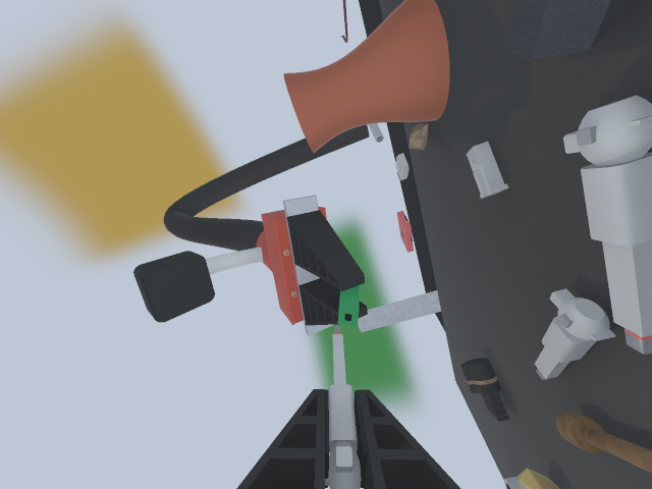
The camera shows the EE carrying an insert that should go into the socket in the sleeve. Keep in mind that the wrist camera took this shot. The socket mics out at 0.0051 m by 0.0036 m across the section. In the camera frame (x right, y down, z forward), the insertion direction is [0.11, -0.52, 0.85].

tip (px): (337, 328)
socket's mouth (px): (348, 317)
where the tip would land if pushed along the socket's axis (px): (338, 318)
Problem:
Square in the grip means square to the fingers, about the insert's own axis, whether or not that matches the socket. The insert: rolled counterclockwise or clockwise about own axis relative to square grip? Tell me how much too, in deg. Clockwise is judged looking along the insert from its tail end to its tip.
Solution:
Unclear from this view: somewhere between 30° clockwise and 10° counterclockwise. A closer look or another angle would help.
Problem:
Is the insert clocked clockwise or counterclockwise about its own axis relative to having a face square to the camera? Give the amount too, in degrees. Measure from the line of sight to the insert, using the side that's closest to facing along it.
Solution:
Hard to tell from this view: somewhere between 6° clockwise and 34° counterclockwise. I'd look again from closer, or from another side.
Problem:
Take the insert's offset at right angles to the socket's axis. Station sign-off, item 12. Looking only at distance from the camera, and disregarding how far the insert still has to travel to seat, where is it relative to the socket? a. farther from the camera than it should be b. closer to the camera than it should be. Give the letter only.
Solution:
a
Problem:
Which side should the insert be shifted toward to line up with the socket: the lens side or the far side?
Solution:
the lens side
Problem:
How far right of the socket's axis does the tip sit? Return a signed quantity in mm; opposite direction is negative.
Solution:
-5
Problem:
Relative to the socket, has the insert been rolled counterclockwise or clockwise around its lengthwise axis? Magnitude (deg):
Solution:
Can't tell exactly from this view: somewhere between 30° clockwise and 10° counterclockwise. A closer look or another angle would help.
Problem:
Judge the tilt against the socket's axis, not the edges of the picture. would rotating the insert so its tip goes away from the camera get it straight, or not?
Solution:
no
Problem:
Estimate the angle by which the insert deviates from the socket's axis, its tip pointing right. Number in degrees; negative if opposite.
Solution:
-6
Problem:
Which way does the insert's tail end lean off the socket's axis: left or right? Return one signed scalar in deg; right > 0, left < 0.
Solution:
6
